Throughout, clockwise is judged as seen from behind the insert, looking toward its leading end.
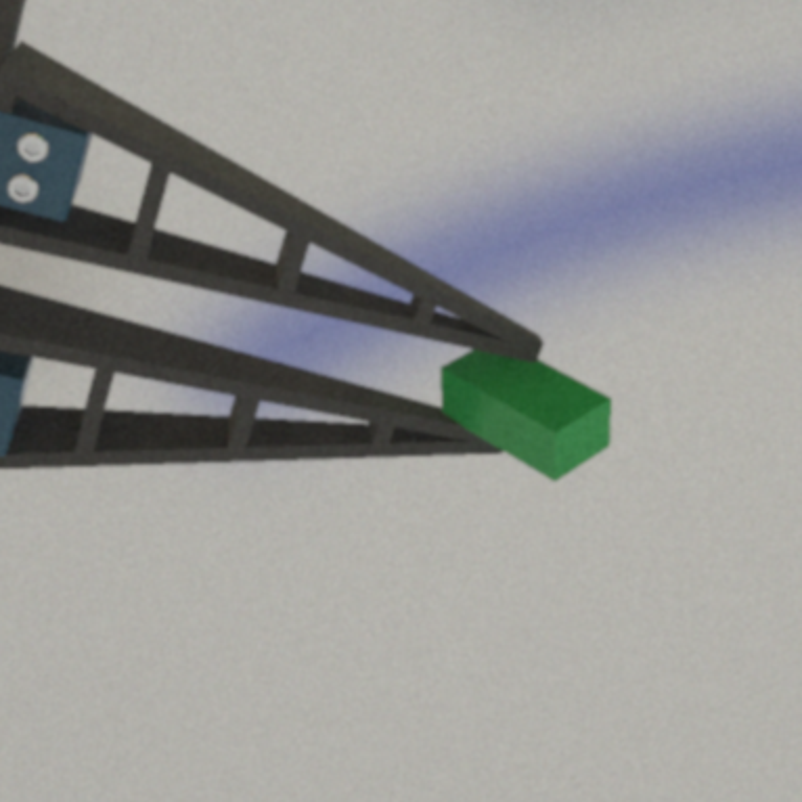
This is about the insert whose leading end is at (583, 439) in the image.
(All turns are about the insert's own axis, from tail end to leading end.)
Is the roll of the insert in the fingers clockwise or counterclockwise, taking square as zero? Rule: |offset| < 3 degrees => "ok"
clockwise
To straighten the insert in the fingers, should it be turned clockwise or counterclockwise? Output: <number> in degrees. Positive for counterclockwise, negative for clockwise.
23
